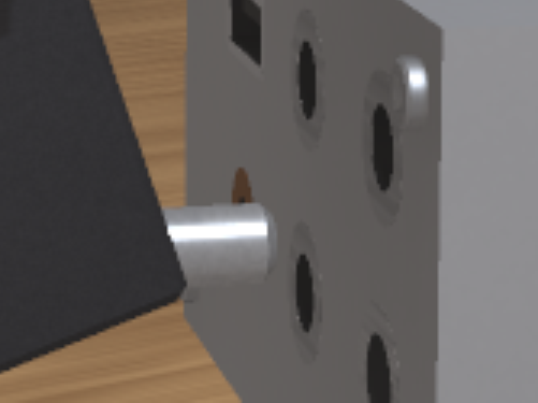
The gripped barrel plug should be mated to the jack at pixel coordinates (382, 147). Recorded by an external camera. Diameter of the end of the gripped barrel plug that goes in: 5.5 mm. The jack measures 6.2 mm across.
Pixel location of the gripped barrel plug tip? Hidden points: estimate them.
(271, 242)

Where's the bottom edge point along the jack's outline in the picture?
(384, 192)

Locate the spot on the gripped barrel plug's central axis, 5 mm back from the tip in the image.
(201, 246)

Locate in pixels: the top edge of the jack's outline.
(380, 103)

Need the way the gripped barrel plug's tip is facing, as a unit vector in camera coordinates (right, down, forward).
[0.97, 0.00, 0.25]

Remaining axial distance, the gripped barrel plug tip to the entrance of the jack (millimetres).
8 mm

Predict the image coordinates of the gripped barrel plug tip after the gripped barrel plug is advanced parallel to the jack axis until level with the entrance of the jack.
(382, 235)

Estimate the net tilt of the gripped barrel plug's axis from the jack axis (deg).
0.4
